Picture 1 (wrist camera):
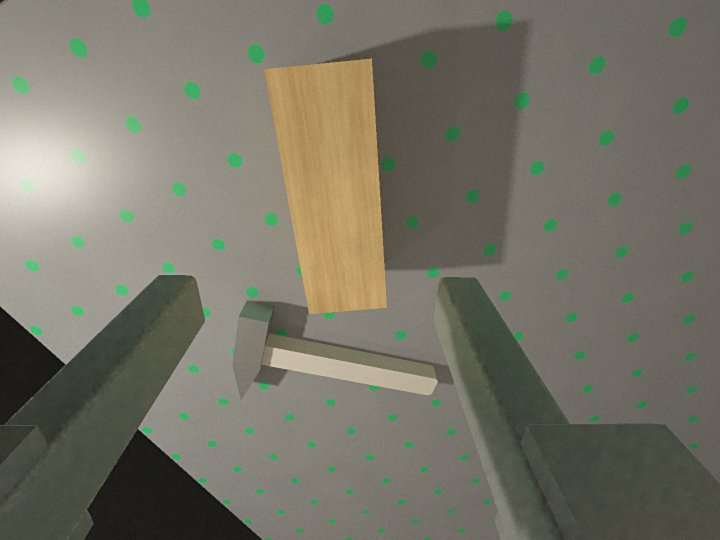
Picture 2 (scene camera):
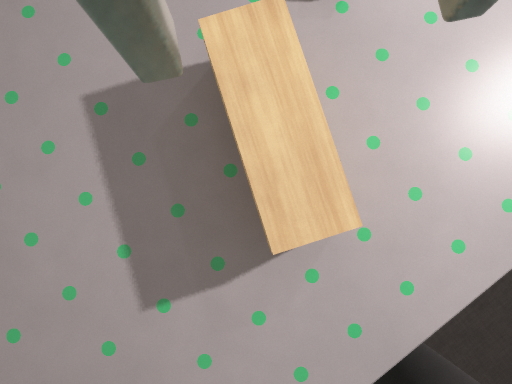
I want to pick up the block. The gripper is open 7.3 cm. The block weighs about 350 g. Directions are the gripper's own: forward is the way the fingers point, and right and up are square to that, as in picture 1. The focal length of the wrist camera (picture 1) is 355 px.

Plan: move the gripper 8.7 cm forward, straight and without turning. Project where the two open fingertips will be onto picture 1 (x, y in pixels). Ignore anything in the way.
[264, 211] and [402, 213]

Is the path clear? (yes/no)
yes

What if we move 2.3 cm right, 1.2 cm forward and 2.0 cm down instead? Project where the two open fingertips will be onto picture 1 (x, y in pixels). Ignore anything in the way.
[287, 326] and [483, 327]

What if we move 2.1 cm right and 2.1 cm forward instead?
[282, 268] and [481, 270]
